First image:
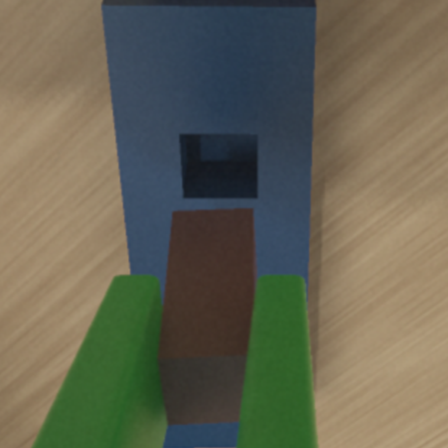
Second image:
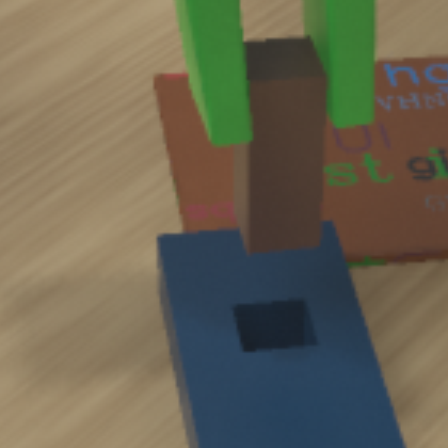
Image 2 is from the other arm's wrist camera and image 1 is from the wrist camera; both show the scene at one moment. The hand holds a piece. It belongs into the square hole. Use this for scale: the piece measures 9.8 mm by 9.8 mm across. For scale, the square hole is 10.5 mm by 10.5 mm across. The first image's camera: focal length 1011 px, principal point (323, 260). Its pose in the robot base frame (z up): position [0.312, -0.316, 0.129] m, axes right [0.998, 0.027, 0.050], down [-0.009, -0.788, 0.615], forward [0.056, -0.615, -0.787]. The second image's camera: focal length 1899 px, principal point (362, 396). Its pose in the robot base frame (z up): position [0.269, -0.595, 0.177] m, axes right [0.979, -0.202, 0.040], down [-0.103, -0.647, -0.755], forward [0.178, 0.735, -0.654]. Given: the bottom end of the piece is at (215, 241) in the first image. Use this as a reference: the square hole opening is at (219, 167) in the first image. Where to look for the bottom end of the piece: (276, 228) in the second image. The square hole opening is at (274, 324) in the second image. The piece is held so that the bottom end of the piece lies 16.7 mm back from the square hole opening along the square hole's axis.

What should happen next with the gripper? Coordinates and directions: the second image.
Twist the piece 2 deg clockwise, as seen from its rear end. Then slide it straight in.
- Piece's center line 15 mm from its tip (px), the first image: (212, 321)
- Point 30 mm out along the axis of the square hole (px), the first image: (211, 309)
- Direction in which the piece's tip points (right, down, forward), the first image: [-0.06, -0.62, 0.79]
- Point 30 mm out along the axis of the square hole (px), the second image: (276, 143)
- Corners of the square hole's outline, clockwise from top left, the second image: (231, 305), (305, 298), (318, 345), (242, 352)
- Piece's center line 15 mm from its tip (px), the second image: (278, 133)
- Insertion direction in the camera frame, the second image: [-0.04, 0.76, 0.65]
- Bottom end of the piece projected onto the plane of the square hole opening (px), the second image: (275, 326)
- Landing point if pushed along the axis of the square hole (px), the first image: (220, 168)
